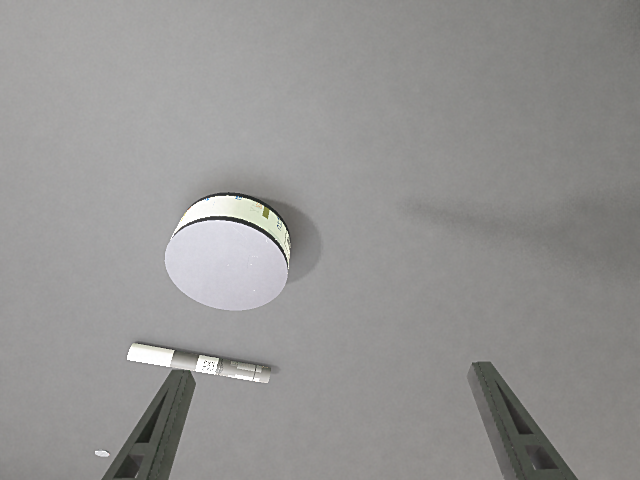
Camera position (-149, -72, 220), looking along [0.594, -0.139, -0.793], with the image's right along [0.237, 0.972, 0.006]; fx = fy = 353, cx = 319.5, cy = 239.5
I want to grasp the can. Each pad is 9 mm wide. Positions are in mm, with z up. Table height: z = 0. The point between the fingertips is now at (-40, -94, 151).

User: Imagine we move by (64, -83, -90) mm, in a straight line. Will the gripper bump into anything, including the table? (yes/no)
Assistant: no

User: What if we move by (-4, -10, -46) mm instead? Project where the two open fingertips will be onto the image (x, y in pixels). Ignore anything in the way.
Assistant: (197, 279) and (409, 273)

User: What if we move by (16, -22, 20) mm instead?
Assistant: (139, 463) and (420, 457)

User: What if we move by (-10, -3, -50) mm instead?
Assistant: (208, 261) and (422, 255)
